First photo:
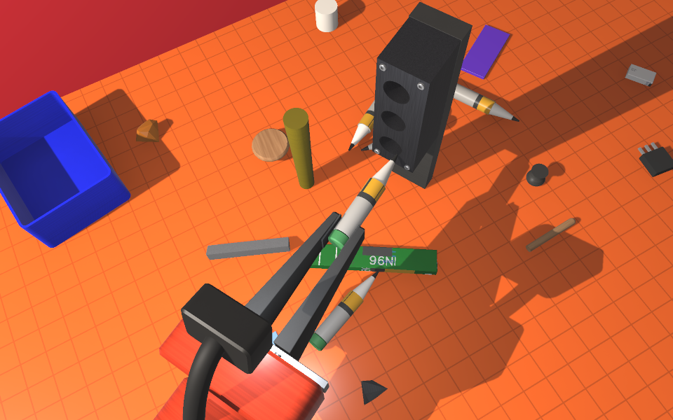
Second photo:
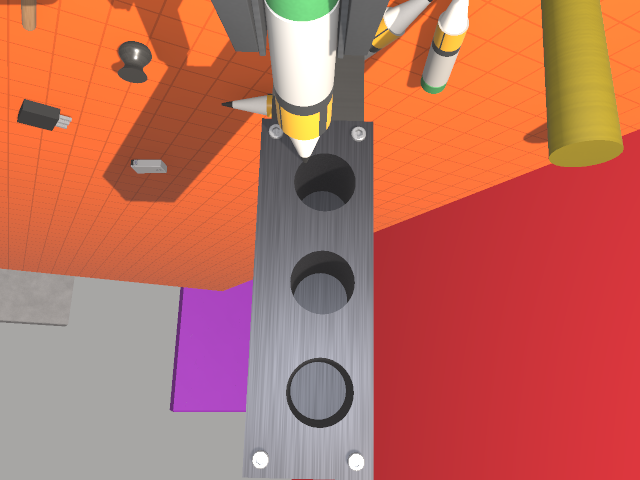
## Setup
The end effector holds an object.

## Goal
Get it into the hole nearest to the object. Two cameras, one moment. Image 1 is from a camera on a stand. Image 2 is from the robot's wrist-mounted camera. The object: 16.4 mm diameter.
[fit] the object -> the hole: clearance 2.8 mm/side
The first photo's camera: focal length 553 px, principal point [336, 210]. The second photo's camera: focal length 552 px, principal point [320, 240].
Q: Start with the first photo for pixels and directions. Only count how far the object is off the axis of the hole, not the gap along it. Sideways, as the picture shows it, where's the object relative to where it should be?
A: Too far right

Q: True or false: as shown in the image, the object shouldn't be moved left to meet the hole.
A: False

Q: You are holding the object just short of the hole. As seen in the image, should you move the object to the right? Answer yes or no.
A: No

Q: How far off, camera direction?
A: 5.7 mm too far from the camera.

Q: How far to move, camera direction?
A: 5.7 mm toward the camera.

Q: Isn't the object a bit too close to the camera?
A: No

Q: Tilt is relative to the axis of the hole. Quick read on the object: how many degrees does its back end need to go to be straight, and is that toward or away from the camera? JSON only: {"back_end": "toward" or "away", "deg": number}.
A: {"back_end": "toward", "deg": 2}

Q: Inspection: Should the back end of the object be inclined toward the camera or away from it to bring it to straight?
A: The back end should be inclined 2° toward the camera.
